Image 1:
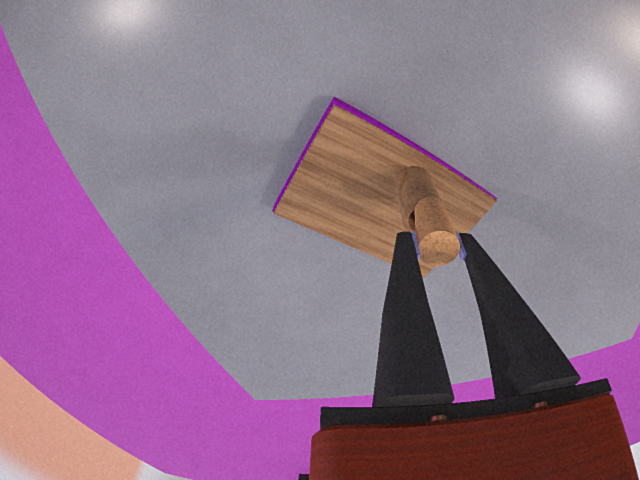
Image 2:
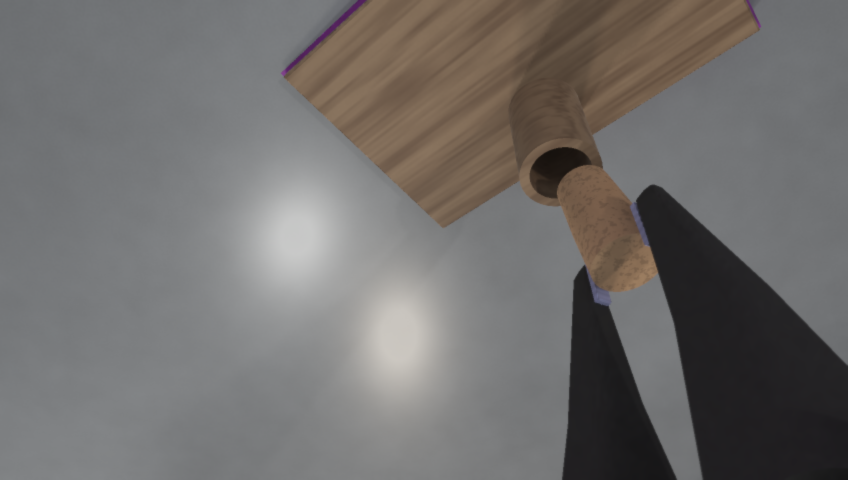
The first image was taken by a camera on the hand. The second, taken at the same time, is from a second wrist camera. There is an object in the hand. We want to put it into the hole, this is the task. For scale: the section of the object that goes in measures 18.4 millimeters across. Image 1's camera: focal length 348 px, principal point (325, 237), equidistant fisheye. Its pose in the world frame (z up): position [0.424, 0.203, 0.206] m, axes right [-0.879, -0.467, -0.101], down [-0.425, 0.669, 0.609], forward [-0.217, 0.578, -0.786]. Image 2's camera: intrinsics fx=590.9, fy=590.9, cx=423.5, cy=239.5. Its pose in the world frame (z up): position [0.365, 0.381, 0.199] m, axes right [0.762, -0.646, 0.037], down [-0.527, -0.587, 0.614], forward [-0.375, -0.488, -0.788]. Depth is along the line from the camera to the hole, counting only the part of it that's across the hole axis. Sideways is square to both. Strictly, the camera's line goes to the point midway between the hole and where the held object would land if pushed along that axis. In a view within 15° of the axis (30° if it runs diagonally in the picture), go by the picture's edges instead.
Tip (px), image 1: (429, 210)
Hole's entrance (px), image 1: (424, 219)
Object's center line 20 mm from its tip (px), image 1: (434, 230)
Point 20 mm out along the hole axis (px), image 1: (432, 243)
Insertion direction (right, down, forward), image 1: [0.03, -0.64, 0.77]
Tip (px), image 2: (583, 188)
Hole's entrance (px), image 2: (560, 173)
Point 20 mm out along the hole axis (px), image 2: (571, 214)
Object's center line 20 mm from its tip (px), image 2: (606, 227)
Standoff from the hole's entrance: 2.2 mm
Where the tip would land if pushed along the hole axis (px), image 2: (581, 183)
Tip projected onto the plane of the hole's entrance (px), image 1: (428, 208)

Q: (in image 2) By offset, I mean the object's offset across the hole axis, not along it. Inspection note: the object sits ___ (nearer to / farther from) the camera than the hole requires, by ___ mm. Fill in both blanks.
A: Farther from, 5.9 mm

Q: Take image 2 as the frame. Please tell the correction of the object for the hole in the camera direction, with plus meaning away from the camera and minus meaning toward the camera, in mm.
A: -5.9 mm

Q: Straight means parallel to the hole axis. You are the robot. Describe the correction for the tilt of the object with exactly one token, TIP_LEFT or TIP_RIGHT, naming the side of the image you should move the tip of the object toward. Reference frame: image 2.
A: TIP_RIGHT

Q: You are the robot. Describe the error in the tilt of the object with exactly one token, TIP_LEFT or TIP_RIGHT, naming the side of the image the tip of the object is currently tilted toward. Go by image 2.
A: TIP_LEFT

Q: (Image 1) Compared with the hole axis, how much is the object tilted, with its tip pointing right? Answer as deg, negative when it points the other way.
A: 2.4

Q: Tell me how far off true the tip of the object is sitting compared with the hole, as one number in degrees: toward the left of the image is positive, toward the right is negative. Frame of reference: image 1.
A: -2.4°
